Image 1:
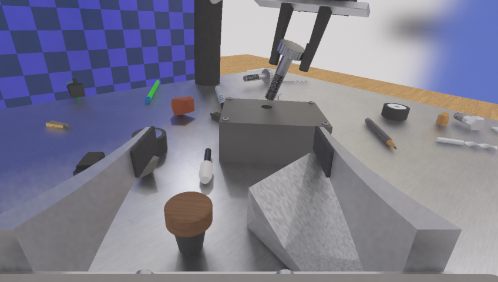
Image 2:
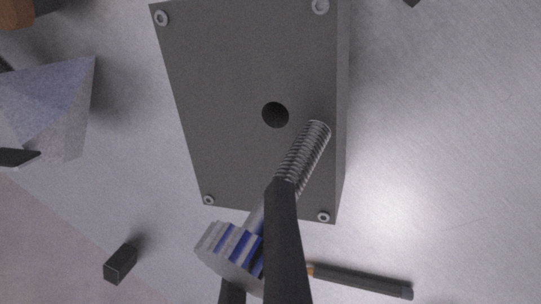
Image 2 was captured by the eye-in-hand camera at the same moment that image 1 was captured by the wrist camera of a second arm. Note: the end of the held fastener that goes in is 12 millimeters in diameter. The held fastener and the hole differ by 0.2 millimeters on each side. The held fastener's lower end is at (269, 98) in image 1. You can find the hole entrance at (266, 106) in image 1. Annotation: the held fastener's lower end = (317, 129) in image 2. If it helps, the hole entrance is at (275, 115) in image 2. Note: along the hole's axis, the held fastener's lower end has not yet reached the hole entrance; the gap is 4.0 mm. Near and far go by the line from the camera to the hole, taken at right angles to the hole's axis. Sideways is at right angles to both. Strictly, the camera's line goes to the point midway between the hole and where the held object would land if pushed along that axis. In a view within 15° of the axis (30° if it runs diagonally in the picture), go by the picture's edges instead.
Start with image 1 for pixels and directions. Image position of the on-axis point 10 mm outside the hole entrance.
(267, 98)
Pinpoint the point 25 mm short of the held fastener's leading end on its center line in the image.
(277, 79)
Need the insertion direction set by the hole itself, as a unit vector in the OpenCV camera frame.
[-0.05, 0.90, 0.44]
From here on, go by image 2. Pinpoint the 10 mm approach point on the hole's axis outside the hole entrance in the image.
(267, 125)
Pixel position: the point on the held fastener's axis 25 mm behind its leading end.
(291, 176)
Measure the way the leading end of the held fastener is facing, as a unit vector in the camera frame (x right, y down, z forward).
[0.46, -0.70, 0.54]
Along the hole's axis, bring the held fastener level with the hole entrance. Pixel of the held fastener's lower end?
(319, 125)
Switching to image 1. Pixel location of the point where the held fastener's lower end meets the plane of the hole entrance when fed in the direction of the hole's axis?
(268, 101)
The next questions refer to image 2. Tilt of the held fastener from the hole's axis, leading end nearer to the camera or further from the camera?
nearer
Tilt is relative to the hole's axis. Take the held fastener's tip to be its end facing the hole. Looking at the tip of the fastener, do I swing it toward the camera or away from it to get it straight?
Away
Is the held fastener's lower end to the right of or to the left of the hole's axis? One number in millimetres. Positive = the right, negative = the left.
18
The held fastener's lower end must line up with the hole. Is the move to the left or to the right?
left
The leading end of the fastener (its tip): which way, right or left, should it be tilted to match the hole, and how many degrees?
Left, 2°
